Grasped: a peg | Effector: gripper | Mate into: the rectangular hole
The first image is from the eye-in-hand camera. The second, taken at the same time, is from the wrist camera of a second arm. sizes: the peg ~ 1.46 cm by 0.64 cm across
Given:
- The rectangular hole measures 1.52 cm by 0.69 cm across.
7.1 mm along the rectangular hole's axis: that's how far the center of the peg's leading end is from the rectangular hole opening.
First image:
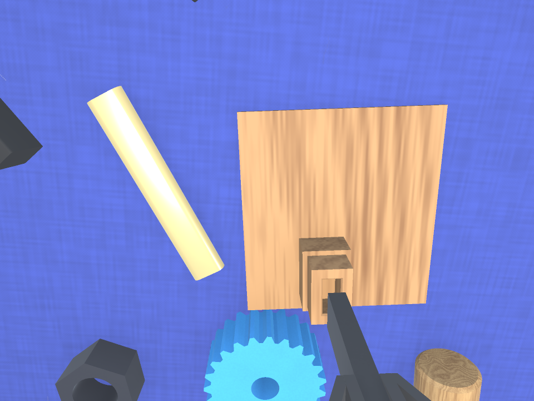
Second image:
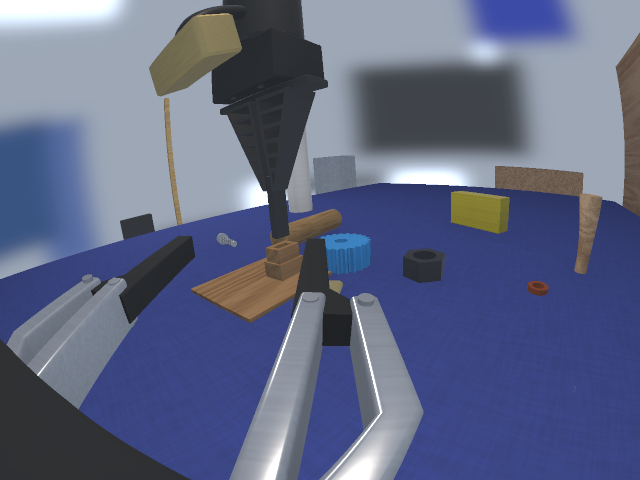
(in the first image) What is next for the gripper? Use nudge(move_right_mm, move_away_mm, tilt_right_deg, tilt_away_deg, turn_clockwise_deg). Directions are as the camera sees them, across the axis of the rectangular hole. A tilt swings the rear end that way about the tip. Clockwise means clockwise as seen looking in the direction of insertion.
nudge(0.0, -0.2, 0, -1, 0)
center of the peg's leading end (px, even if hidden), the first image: (335, 308)
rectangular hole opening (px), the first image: (331, 297)
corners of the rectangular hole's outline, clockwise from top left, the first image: (322, 280), (341, 279), (340, 314), (322, 314)
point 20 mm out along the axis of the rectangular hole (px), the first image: (343, 330)
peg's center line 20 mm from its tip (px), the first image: (348, 346)
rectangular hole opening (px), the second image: (282, 245)
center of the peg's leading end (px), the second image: (281, 237)
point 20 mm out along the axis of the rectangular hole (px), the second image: (279, 222)
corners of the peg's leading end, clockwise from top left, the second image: (273, 238), (284, 234), (288, 235), (277, 239)
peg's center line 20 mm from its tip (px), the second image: (278, 213)
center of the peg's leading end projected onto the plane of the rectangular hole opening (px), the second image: (282, 245)
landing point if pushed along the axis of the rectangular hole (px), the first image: (331, 297)
